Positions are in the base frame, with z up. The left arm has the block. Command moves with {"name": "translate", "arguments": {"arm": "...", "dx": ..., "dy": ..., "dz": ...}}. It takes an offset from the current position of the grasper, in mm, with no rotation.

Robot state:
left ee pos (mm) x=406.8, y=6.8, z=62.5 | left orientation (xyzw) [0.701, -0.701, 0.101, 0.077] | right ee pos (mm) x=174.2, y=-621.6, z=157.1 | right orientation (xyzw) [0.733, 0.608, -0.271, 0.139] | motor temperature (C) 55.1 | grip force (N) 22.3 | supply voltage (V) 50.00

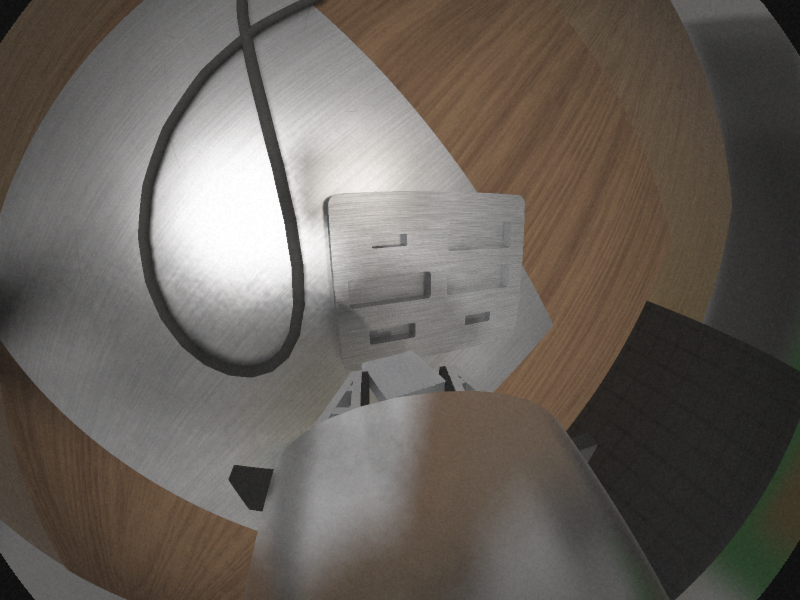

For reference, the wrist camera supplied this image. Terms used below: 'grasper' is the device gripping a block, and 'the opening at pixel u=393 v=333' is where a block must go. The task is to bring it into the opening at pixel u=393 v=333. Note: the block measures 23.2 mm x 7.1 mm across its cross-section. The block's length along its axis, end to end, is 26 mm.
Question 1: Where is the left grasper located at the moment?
x=406.8, y=6.8, z=62.5
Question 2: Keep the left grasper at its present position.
{"name": "translate", "arguments": {"arm": "left", "dx": 0.0, "dy": 0.0, "dz": 0.0}}
